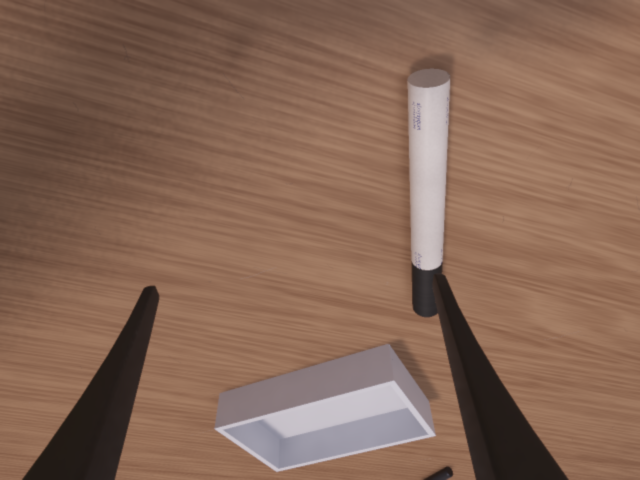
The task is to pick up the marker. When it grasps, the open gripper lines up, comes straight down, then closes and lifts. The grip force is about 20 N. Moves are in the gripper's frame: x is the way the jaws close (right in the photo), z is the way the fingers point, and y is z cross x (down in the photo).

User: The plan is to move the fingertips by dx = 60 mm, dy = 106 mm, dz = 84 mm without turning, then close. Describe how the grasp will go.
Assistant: It's held firmly, and lifts cleanly.

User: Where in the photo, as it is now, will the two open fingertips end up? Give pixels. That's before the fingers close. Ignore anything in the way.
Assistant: (343, 295) and (486, 289)
